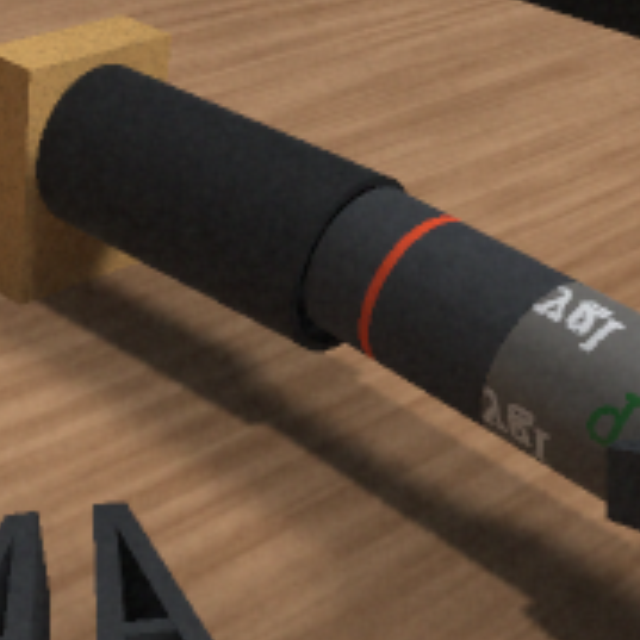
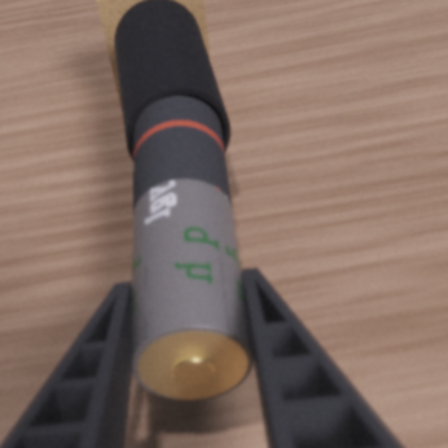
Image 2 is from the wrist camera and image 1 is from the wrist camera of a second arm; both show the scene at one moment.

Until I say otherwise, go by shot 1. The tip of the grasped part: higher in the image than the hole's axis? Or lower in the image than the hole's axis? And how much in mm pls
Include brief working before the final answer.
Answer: Leading end at (358, 259), hole at (351, 266)
Gap along the axis ≈ 1.0 mm
Pushed straight in, it lands at (353, 256)
Its miss has a component of 9.2 px toward the top of the picture
Scale that way ≈ 7.51 px/mm
Offset = 9.2 / 7.51 = 1.2 mm
Answer: higher, 1.2 mm
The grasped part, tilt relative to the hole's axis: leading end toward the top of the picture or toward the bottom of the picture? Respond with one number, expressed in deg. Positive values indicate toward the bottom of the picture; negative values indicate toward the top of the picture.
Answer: -3
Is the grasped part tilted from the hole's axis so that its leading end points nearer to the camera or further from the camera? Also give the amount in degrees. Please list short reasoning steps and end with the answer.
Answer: Leading end at (358, 259)
30 mm back along its center line: (531, 356)
If it were straight, that would be at (544, 346)
The difference has a component of 6.1 px nearer to the camera
At about 3.21 px/mm, that's 6.1 / 3.21 = 1.9 mm
Its tail end leans asin(1.9 / 30) = 4° that way, so its leading end points further from the camera
Answer: further, 4 deg
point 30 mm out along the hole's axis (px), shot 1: (536, 353)
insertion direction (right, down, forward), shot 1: [-0.67, -0.49, 0.56]
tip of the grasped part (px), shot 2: (177, 134)
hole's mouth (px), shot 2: (178, 137)
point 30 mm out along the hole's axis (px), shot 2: (195, 214)
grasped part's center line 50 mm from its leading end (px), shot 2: (187, 284)
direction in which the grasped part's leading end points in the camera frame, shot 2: [-0.04, -0.74, 0.67]
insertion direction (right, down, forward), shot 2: [-0.13, -0.71, 0.69]
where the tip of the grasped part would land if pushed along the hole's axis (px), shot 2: (177, 132)
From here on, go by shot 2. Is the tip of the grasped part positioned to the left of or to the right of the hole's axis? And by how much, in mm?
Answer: left, 0.1 mm
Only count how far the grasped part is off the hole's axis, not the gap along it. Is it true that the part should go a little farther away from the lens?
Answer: Yes
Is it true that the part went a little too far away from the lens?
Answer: No
